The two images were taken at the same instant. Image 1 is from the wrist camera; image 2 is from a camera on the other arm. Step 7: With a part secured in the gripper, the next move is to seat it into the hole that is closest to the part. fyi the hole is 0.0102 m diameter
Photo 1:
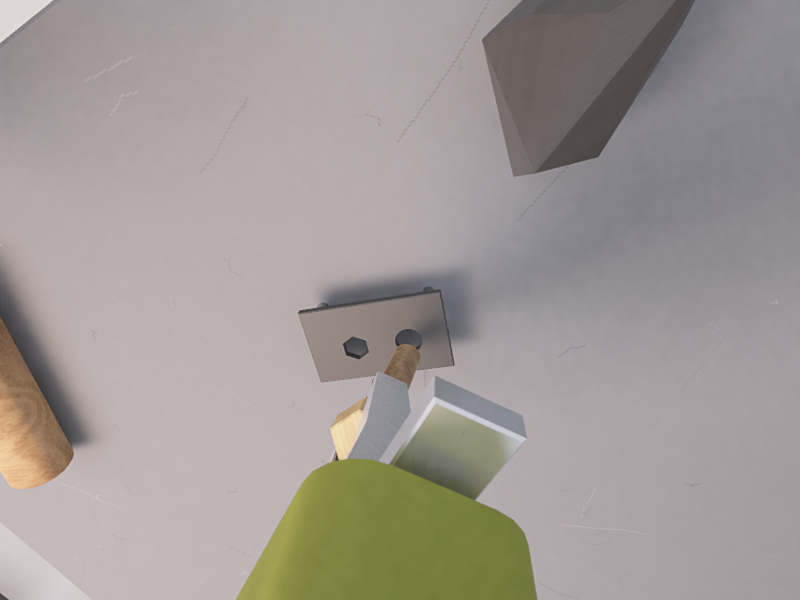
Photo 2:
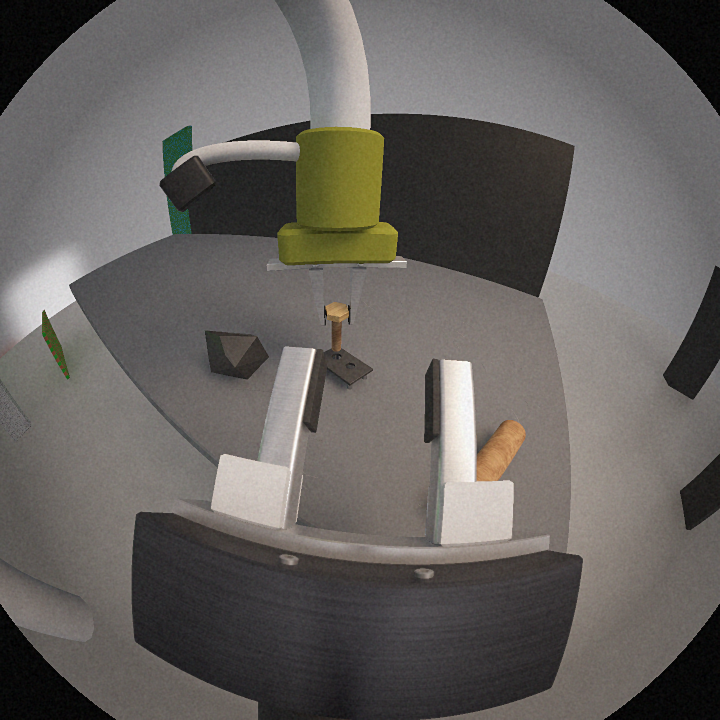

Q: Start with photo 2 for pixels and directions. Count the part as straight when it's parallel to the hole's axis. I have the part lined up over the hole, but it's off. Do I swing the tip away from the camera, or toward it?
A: Toward the camera.

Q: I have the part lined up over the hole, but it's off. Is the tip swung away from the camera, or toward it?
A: Away from the camera.
